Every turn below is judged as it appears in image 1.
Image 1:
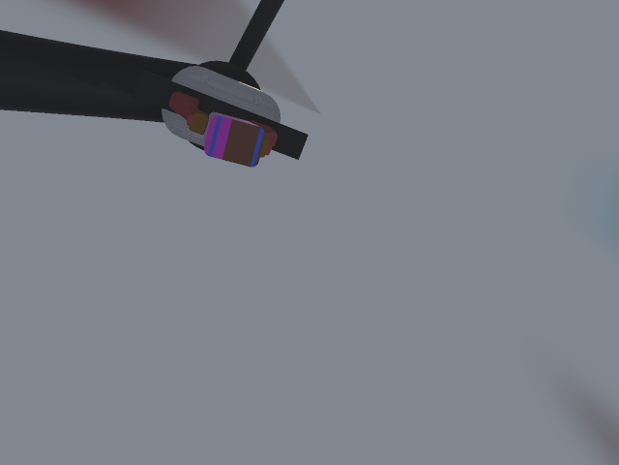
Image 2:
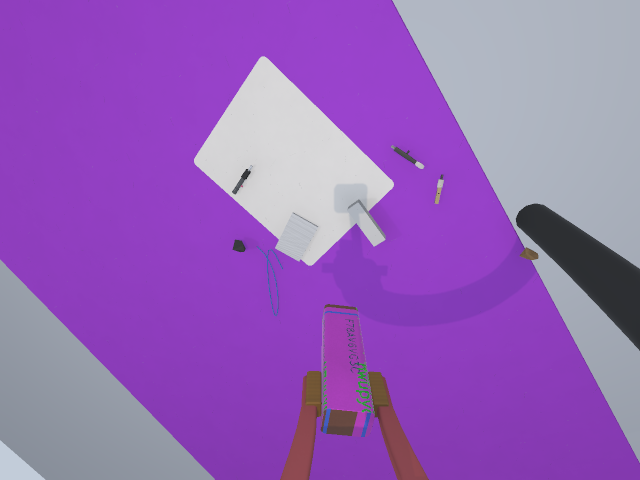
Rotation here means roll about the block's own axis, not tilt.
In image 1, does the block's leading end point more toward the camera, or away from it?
toward

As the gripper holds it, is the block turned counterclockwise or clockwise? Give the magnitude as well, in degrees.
counterclockwise, 5.7°

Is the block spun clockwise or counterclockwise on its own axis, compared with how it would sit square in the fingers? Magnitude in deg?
counterclockwise, 5.7°
